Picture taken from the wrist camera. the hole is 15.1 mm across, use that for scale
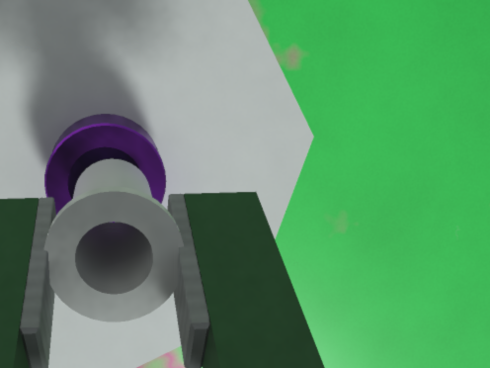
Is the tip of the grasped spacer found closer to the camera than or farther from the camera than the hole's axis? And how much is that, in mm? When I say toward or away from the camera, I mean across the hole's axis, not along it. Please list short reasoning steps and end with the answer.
Tip at (112, 195), hole at (105, 183)
Gap along the axis ≈ 3.7 mm
Pushed straight in, it lands at (112, 189)
Its miss has a component of 5.6 px farther from the camera
Scale that way ≈ 4.74 px/mm
Offset = 5.6 / 4.74 = 1.2 mm
Answer: Farther, 1.2 mm
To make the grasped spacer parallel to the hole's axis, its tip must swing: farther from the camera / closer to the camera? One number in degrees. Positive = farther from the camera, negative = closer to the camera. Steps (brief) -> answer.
Tip at (112, 195)
20 mm back along its center line: (113, 243)
If it were straight, that would be at (114, 243)
The difference has a component of 0.0 px farther from the camera
At about 6.19 px/mm, that's 0.0 / 6.19 = 0.0 mm
Its tail end leans asin(0.0 / 20) = 0° that way
Answer: 0
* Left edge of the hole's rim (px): (67, 184)
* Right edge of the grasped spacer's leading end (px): (150, 195)
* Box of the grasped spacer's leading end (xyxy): [74, 158, 150, 231]
